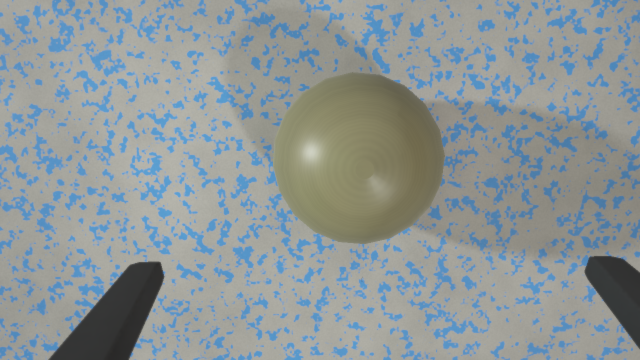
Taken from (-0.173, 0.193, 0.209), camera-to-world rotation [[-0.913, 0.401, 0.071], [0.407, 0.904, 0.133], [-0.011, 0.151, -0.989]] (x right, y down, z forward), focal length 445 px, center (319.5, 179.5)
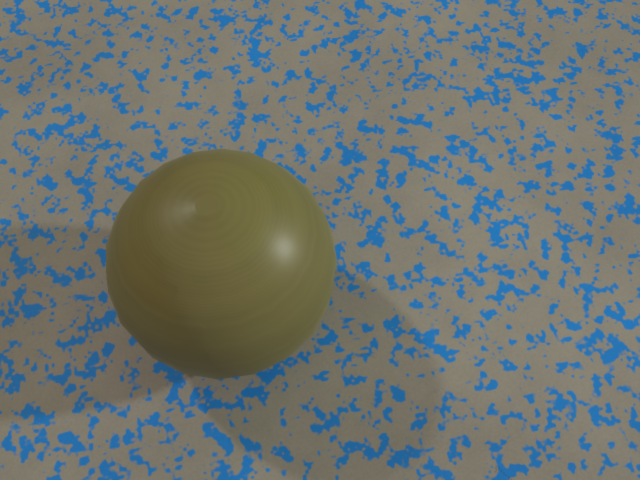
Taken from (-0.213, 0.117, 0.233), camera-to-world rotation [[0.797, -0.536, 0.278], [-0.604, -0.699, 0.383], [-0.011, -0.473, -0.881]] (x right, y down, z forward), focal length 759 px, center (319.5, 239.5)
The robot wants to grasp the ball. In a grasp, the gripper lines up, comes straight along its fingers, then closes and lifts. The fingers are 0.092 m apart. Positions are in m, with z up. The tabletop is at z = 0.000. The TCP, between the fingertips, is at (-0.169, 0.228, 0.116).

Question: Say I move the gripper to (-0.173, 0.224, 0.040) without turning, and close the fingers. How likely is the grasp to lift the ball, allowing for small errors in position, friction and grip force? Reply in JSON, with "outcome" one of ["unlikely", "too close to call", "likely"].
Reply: {"outcome": "likely"}
